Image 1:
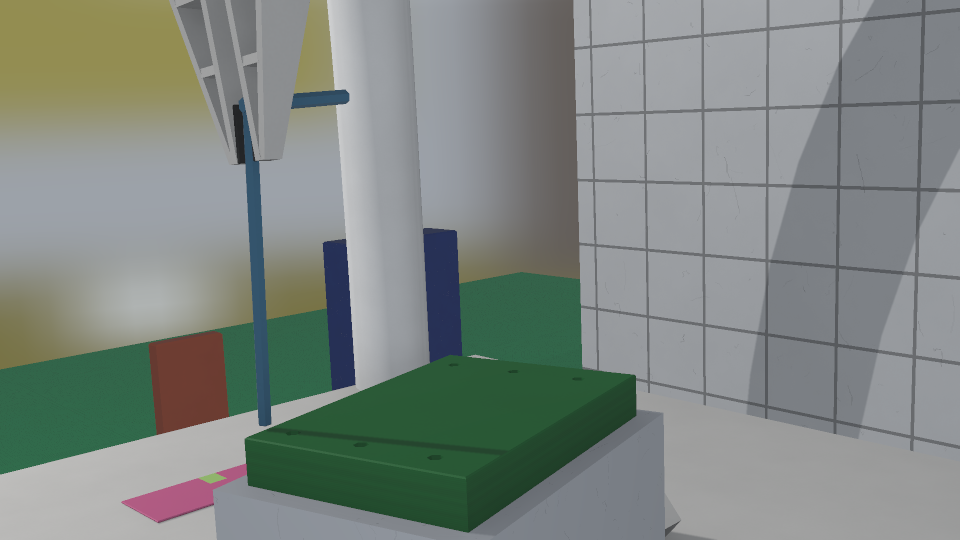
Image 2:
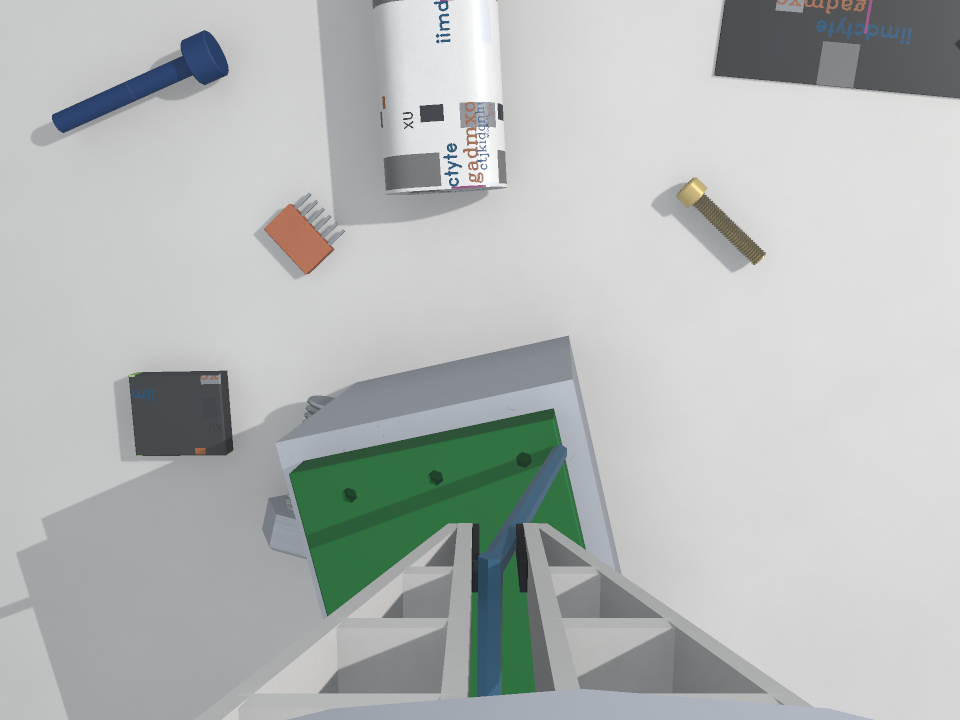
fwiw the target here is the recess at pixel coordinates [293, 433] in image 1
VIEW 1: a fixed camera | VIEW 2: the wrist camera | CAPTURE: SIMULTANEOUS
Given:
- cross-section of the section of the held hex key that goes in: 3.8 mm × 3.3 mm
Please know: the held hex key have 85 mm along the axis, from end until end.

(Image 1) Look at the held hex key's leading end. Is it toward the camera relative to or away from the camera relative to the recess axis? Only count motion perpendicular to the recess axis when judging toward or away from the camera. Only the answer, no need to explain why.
Away
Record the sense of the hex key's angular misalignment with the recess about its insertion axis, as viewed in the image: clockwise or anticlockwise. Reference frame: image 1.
clockwise
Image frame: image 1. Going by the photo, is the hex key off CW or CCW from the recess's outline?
It's off 13° CW.
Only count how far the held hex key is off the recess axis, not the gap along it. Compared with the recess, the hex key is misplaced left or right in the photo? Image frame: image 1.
Left
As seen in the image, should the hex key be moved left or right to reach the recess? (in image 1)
Right
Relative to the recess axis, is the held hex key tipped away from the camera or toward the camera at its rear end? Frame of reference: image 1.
Toward
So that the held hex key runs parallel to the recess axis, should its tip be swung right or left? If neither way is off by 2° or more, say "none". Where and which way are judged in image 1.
none
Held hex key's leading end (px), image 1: [265, 423]
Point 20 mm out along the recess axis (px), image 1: [287, 357]
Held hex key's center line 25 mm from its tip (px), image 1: [260, 334]
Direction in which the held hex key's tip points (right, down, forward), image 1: [-0.01, 0.96, 0.27]
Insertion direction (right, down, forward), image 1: [0.04, 0.99, 0.15]
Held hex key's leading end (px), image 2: [560, 451]
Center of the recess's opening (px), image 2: [523, 459]
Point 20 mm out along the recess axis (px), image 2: [520, 484]
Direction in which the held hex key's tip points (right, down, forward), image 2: [0.21, -0.10, 0.97]
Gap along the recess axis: 1 mm
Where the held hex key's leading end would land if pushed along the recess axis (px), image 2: [560, 450]
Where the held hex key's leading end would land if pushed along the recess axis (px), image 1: [265, 429]
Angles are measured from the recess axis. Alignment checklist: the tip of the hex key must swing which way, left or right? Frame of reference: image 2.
left
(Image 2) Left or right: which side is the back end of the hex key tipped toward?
Left
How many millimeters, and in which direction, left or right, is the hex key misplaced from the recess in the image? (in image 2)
9 mm, right
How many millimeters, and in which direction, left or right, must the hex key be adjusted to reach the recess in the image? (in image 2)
9 mm, left
